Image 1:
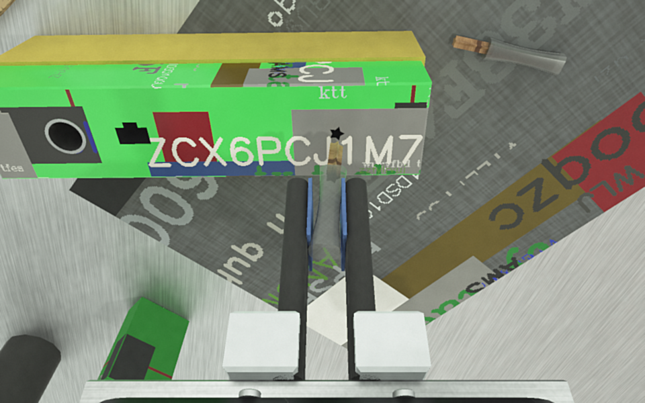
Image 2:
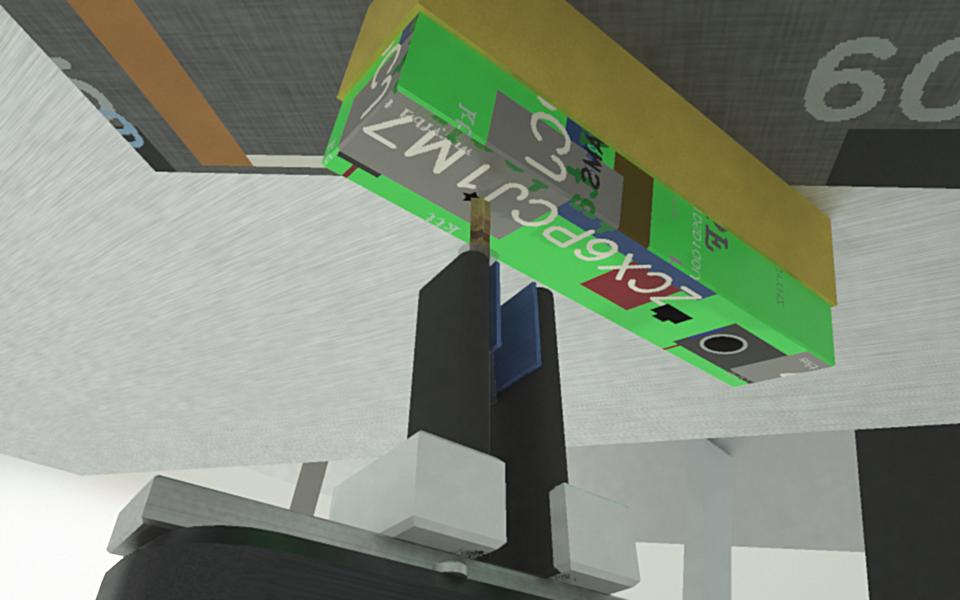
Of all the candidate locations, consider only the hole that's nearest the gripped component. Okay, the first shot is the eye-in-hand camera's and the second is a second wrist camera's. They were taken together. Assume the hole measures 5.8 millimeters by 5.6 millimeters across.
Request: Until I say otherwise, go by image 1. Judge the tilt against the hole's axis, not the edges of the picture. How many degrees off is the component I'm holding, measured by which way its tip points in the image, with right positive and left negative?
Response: 5°

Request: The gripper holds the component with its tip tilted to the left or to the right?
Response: The tip is tilted to the right.

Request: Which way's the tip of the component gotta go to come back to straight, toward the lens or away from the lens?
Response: Away

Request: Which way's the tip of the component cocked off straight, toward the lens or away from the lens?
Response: Toward

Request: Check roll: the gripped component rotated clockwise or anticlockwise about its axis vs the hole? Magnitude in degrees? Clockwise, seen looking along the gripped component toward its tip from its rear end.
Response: 0°

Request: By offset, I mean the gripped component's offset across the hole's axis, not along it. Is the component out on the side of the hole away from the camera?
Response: Yes

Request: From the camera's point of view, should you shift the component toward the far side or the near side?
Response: The near side
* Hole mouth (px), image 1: [336, 133]
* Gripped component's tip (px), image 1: [336, 146]
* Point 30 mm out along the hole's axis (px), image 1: [338, 177]
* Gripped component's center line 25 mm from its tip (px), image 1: [331, 190]
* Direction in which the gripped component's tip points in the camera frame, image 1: [0.08, -0.69, 0.72]
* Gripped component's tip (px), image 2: [479, 201]
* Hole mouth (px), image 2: [472, 197]
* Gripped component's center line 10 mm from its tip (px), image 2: [479, 234]
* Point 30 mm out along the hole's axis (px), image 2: [449, 302]
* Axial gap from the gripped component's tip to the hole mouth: 2.8 mm
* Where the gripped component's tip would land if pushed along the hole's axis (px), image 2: [481, 192]
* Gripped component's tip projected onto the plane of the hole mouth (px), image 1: [335, 142]

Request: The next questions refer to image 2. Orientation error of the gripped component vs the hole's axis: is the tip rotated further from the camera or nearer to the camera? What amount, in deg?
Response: 4° further

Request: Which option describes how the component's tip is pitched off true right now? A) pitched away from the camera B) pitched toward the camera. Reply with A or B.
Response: A
